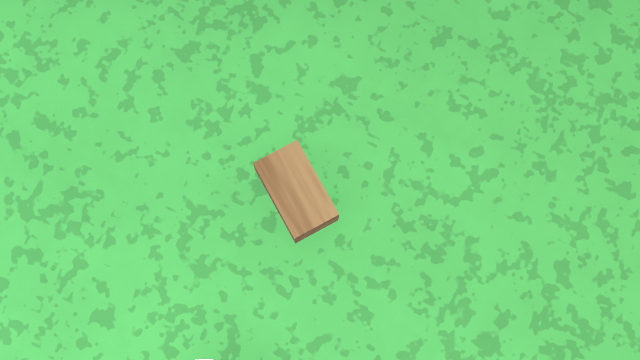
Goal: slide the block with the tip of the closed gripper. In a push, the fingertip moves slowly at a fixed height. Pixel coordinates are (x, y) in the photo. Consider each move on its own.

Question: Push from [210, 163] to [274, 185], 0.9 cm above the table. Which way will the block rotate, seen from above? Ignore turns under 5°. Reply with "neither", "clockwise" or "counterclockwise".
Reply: clockwise

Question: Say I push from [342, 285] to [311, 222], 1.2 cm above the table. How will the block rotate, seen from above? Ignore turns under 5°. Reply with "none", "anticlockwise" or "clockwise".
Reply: none

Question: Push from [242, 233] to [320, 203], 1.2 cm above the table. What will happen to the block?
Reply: It slides, and turns counterclockwise by about 45° (seen from above).

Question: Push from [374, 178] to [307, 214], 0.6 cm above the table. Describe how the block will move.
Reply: It slides, and turns clockwise by about 55° (seen from above).

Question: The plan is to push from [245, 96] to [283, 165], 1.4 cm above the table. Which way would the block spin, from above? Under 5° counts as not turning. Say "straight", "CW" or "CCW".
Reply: straight

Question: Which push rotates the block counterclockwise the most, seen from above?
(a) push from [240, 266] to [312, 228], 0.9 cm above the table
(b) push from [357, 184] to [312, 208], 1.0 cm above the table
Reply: (a)
